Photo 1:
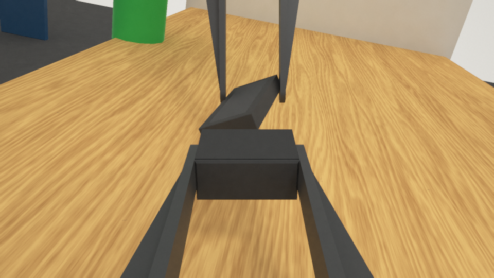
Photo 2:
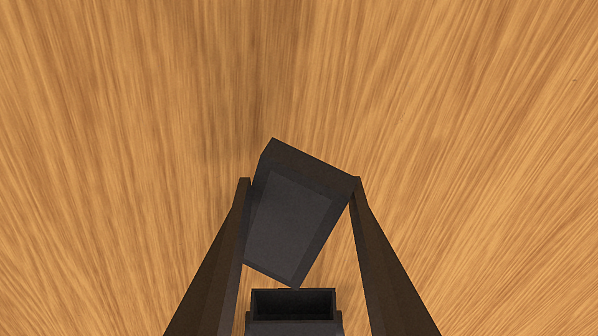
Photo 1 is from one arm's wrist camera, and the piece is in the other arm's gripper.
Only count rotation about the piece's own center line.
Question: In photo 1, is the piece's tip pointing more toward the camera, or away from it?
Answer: toward

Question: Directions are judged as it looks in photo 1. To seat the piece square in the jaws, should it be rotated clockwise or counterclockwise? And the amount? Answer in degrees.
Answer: clockwise, 23 deg
